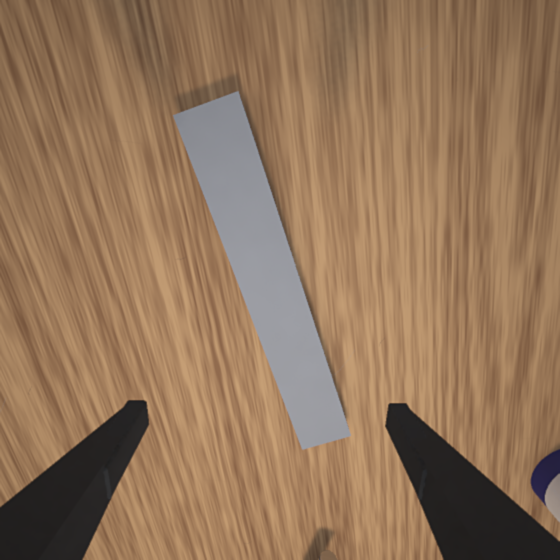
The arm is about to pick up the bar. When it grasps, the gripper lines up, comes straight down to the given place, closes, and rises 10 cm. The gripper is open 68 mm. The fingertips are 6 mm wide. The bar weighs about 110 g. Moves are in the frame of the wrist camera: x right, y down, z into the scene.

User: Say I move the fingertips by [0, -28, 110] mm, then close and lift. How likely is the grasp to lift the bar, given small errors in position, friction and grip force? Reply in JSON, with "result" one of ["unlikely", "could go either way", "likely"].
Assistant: {"result": "could go either way"}

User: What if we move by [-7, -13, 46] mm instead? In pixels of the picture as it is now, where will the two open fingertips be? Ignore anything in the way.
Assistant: [175, 337] and [333, 340]

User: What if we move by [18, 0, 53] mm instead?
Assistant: [237, 363] and [387, 365]

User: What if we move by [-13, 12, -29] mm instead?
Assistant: [20, 539] and [370, 539]

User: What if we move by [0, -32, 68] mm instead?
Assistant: [204, 290] and [341, 293]

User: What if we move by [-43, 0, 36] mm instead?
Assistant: [77, 374] and [249, 377]

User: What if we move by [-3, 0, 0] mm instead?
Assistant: [138, 412] and [375, 414]

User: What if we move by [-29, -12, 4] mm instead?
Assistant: [56, 364] and [284, 367]

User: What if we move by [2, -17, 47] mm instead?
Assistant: [197, 327] and [354, 329]
